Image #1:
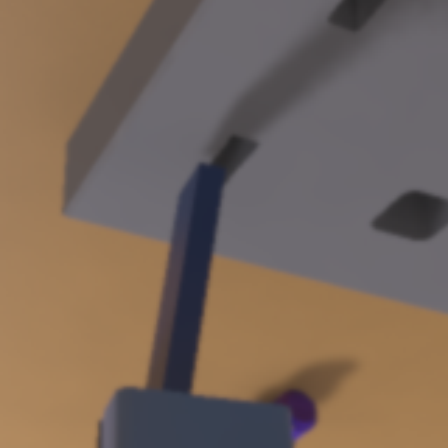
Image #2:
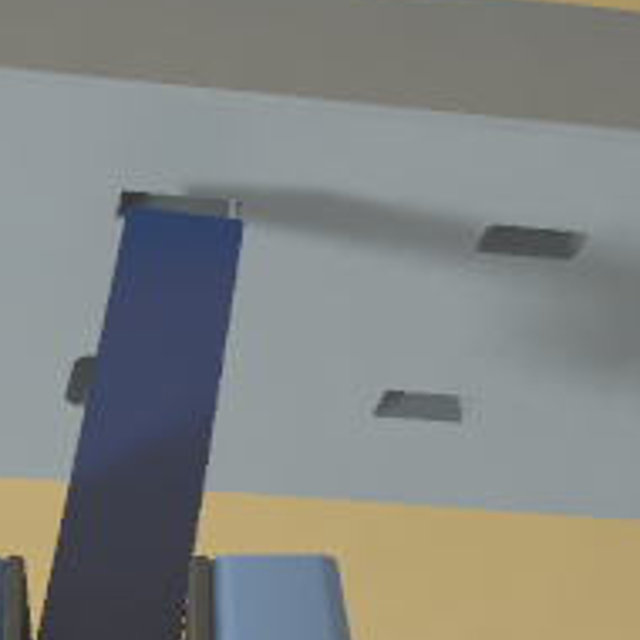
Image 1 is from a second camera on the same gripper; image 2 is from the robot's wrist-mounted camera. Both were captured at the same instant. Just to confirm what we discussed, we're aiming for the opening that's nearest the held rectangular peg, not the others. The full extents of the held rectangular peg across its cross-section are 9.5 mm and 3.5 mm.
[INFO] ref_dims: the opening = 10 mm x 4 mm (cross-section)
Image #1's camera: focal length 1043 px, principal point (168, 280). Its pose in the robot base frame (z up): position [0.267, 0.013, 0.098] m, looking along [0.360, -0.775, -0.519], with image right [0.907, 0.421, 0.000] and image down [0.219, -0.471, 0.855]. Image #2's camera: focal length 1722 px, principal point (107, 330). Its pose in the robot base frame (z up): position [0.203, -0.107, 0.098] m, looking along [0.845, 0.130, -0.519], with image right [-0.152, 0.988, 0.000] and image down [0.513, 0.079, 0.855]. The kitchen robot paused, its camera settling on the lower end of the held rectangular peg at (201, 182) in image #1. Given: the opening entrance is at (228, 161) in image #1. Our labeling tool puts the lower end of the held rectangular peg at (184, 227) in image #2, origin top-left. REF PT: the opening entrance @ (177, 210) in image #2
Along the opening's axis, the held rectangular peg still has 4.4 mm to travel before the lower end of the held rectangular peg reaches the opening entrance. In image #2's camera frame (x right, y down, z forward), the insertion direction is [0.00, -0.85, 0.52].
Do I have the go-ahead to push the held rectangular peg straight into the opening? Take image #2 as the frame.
No. Tilt the held rectangular peg's back end 9.0 degrees right and 7.1 degrees farther from the camera, pivoting on its tip. Roll it 8.8 degrees clockwise, as seen from its back end. Shift the held rectangular peg 0.6 mm left and 3.9 mm farther from the camera. Then push it straight in.
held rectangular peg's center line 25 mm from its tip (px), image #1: (171, 364)
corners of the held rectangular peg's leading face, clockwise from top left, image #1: (199, 161), (226, 168), (203, 201), (178, 194)
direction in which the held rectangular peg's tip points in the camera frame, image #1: [0.15, -0.90, 0.40]
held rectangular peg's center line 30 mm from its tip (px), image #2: (127, 540)
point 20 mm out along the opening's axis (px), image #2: (183, 418)
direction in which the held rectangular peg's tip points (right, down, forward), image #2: [0.16, -0.78, 0.61]
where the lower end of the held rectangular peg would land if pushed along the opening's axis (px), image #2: (183, 183)
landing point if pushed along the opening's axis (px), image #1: (201, 154)
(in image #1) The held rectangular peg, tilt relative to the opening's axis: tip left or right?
right
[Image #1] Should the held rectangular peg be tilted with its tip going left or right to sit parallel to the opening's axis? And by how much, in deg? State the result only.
left, 9.3 degrees
